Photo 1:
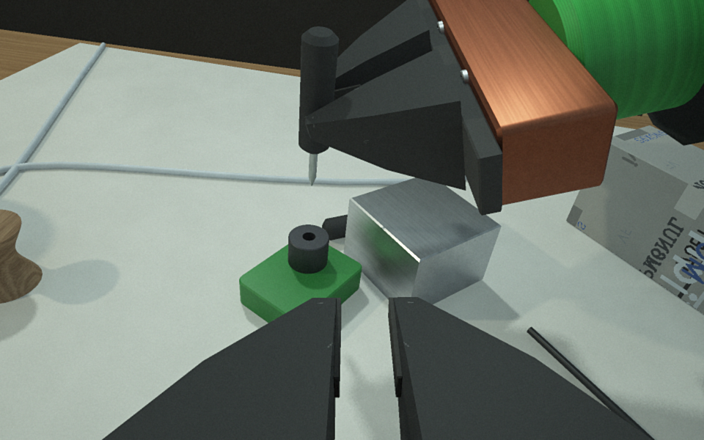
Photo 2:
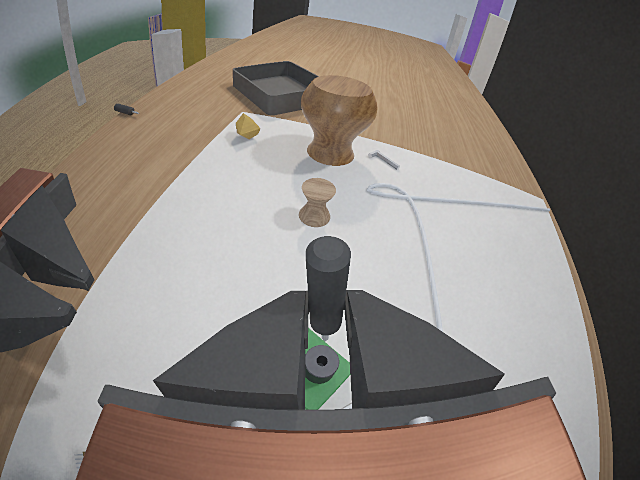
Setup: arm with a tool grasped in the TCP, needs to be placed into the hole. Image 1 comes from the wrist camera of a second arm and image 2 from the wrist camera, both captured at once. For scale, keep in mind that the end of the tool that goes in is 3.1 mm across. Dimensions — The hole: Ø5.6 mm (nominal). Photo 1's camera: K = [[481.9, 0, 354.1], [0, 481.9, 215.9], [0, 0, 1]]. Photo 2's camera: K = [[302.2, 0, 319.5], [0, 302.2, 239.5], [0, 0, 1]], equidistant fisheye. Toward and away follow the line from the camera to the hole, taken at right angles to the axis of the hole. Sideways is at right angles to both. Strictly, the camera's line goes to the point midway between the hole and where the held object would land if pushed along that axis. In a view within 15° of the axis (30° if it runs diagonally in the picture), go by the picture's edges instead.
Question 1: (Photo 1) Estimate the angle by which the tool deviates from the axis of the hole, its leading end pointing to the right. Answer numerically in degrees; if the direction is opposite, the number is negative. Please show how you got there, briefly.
Leading end at (311, 185)
50 mm back along its center line: (318, 65)
If it were straight, that would be at (318, 57)
The difference has a component of 0.9 px to the right
At about 3.15 px/mm, that's 0.9 / 3.15 = 0.3 mm
Its upper end leans asin(0.3 / 50) = 0° that way
Final answer: 0
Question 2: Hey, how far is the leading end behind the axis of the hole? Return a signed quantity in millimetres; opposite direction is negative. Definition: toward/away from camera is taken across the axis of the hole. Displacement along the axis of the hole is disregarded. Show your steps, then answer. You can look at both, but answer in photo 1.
Photo 1: leading end at (311, 185), hole at (309, 236)
Photo 2: leading end at (325, 341), hole at (322, 360)
Let g be the gap along the axis, d the offset away from photo 1's camera, and s the offset to the right in photo 1
s ≈ 0.1 mm
In photo 1 it looks 19.6 mm out along the axis: 0.77 g + 0.64 d = 19.6
In photo 2 it looks -2.1 mm across the axis (right is positive): 0.94 d + 0.35 s = -2.1
Solving: g = 27.3 mm, d = -2.3 mm
Final answer: -2.3
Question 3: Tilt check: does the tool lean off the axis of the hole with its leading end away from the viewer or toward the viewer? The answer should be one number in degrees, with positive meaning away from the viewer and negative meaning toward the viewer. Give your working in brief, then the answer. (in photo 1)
If it were straight, the tool would be seen about 57° from end-on
It's seen about 49° from end-on
Its upper end leans 57 - 49 = 8° toward the viewer, so its leading end points away from the viewer
Final answer: +8
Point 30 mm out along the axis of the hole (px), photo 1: (312, 176)
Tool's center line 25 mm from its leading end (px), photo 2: (326, 314)
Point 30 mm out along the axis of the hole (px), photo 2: (331, 338)
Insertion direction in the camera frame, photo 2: [-0.13, 0.64, 0.75]
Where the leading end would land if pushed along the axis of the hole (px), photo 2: (317, 360)
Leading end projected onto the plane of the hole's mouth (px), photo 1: (309, 240)
